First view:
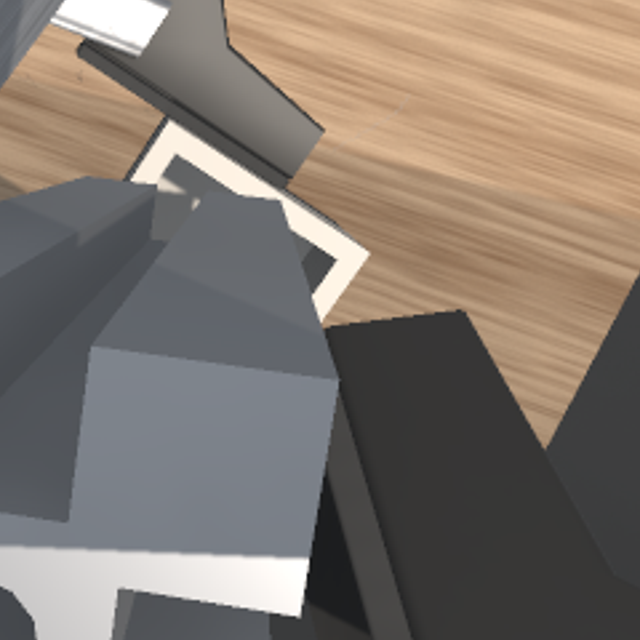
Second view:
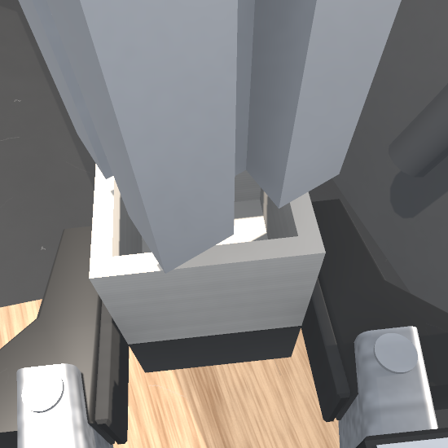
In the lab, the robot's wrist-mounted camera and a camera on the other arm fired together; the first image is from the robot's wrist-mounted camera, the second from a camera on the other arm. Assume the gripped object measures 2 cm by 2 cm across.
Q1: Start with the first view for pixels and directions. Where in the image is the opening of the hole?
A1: (201, 287)

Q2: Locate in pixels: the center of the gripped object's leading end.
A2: (169, 284)

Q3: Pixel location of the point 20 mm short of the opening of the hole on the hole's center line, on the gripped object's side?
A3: (207, 318)

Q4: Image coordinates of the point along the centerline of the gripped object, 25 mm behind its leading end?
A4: (152, 314)

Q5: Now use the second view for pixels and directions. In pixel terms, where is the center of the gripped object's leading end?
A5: (201, 153)

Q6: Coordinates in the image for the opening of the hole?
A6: (197, 175)

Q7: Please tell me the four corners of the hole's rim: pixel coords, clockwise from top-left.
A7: (115, 126), (266, 110), (298, 236), (112, 256)

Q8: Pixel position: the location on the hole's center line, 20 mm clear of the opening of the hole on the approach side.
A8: (180, 24)

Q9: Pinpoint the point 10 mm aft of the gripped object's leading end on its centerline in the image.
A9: (195, 77)

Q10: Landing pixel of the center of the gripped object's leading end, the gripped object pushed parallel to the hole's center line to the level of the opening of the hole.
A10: (205, 199)

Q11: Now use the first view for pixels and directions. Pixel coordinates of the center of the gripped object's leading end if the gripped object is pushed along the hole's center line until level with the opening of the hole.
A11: (168, 273)

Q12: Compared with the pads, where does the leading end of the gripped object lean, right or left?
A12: right

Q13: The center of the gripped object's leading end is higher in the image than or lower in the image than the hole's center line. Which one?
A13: higher

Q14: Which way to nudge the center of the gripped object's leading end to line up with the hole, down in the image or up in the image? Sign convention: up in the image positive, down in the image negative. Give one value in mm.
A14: -1

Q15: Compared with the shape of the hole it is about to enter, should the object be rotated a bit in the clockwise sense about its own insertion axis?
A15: Yes

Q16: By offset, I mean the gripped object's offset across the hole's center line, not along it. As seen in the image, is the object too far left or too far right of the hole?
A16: Too far left

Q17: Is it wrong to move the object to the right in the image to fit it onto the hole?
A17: No

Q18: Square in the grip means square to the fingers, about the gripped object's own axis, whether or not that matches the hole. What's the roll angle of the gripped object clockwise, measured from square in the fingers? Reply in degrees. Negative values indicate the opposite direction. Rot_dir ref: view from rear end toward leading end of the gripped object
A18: +13.8

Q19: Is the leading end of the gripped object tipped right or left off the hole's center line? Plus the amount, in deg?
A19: 3.7° right

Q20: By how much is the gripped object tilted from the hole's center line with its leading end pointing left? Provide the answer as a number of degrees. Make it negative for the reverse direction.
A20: -3.7

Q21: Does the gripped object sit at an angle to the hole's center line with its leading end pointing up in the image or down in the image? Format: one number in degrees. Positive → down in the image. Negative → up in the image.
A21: +2.2

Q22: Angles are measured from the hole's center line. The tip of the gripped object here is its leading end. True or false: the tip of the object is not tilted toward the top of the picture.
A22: True

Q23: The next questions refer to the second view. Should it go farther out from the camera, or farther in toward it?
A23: Farther out from the camera, 4 mm.

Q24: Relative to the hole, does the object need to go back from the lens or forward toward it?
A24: Back from the lens, 4 mm.

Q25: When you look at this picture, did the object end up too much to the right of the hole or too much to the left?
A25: right
